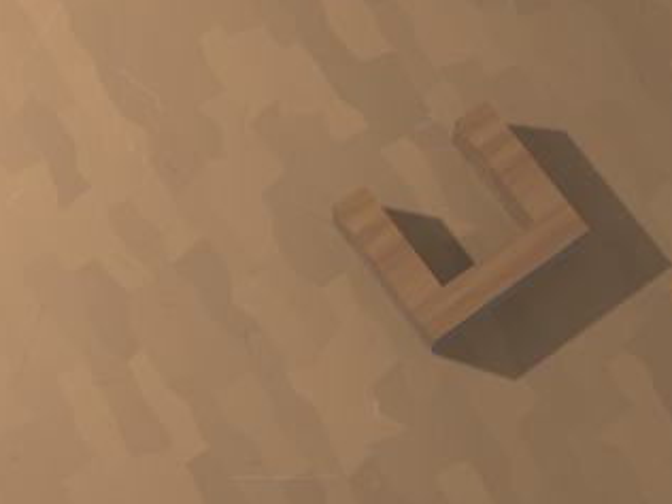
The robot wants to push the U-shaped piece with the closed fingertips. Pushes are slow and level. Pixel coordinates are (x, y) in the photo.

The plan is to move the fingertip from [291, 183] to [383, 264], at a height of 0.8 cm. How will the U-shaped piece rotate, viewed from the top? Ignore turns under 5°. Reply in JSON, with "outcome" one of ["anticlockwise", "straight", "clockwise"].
{"outcome": "anticlockwise"}
